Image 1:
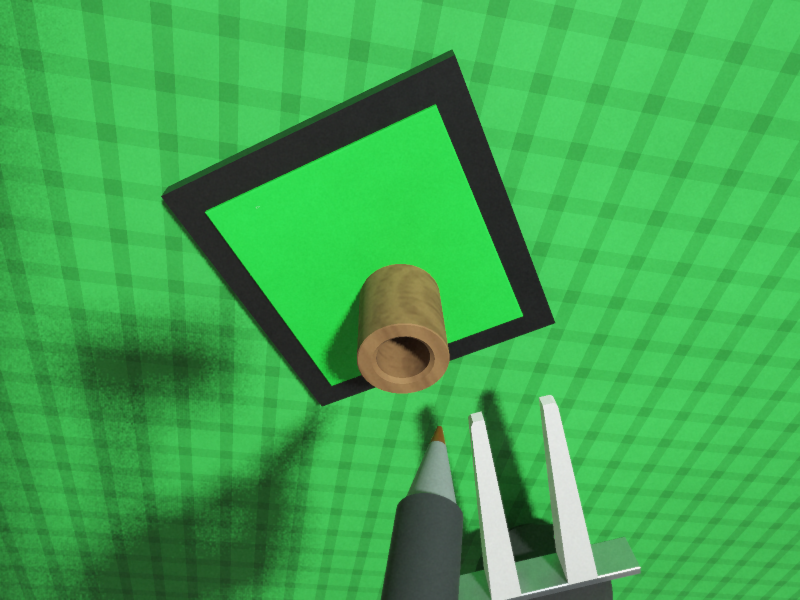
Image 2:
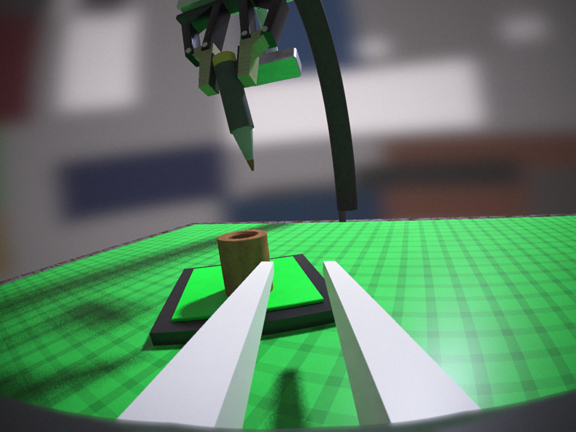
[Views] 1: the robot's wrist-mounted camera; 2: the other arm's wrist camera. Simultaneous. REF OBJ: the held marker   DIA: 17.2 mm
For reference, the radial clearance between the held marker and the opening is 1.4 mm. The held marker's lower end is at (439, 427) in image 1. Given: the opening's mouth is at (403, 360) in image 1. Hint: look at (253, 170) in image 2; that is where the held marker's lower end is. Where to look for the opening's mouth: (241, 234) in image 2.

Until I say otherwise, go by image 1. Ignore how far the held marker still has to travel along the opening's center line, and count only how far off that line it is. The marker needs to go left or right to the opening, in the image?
Left
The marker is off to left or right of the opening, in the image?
Right
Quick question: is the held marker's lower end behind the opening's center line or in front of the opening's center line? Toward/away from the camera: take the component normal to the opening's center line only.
In front
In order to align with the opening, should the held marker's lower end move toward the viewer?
No
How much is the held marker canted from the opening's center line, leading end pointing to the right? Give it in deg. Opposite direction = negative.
+10.0
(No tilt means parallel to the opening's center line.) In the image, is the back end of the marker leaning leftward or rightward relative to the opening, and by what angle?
Leftward, 10.0°
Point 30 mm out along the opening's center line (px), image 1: (406, 422)
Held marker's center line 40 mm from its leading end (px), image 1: (425, 553)
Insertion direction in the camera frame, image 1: [-0.03, -0.58, 0.82]
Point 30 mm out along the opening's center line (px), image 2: (236, 190)
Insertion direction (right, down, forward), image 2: [0.10, 0.98, 0.15]
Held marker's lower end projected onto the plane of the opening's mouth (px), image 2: (259, 231)
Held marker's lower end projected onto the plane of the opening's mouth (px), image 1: (429, 338)
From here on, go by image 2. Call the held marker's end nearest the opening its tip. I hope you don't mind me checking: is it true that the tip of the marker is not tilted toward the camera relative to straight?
No
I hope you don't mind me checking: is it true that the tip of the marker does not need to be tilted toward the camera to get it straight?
Yes
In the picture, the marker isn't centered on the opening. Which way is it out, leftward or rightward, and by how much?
Rightward, 12.4 mm
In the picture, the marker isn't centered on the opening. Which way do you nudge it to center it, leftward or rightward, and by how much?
Leftward, 12.4 mm
